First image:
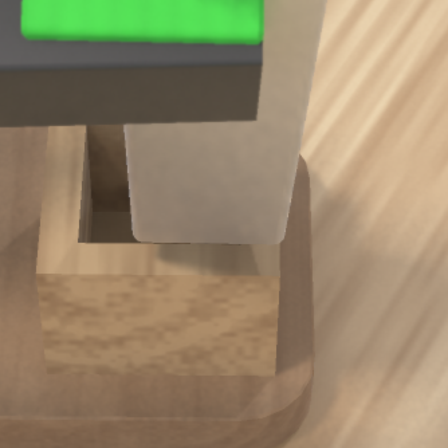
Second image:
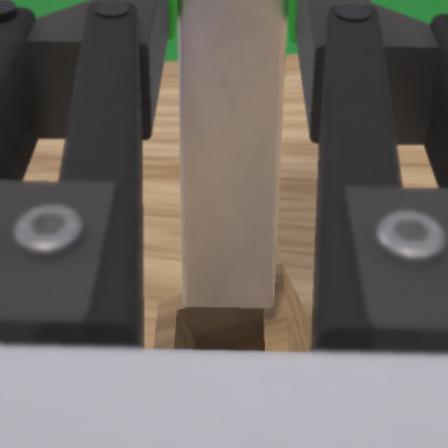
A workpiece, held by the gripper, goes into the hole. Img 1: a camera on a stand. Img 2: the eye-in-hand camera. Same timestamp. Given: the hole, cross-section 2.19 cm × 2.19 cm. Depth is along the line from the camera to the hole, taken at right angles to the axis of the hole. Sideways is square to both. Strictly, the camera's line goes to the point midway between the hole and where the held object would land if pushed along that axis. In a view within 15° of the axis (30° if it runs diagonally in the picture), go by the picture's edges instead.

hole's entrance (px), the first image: (161, 181)
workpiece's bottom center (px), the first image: (209, 170)
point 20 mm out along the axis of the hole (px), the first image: (158, 82)
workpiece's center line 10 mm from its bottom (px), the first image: (210, 146)
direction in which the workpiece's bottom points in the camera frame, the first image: [-0.04, 0.30, 0.95]
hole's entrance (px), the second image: (218, 334)
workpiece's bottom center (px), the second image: (228, 275)
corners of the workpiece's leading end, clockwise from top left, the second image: (186, 244), (271, 246), (274, 308), (181, 306)
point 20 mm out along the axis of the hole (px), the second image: (183, 271)
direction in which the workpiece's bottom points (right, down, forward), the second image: [-0.01, 0.89, 0.45]
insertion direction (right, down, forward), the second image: [0.37, 0.83, 0.42]
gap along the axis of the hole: 10 mm
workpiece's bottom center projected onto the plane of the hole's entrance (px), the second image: (243, 304)
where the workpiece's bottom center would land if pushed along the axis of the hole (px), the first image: (209, 217)
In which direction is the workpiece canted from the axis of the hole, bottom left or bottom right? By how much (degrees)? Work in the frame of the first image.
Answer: 0°
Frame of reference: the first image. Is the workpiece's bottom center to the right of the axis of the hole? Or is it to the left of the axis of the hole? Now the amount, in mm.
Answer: right, 7 mm
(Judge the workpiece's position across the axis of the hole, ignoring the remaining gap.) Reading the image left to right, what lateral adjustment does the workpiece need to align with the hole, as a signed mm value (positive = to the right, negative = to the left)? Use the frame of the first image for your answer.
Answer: -7 mm
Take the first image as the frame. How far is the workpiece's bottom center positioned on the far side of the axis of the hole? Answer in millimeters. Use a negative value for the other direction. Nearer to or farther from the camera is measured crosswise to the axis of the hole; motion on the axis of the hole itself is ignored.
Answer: -6
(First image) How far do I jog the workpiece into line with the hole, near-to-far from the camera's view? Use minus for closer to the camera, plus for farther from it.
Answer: +6 mm
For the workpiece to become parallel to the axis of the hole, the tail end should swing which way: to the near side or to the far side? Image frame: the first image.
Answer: far side
